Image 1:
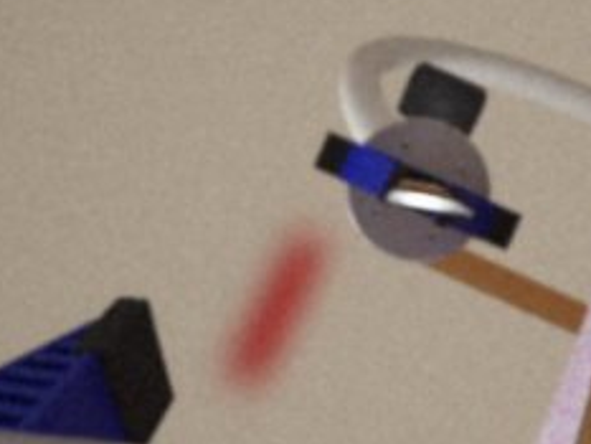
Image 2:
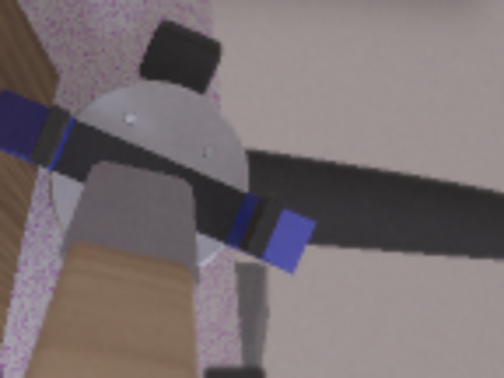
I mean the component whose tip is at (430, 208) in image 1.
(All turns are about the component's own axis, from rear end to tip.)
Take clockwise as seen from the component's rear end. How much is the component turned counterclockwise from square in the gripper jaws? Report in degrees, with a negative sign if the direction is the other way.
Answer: -13
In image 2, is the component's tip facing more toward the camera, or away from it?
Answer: Away
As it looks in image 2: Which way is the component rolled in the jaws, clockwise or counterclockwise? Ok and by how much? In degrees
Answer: Clockwise, 13°
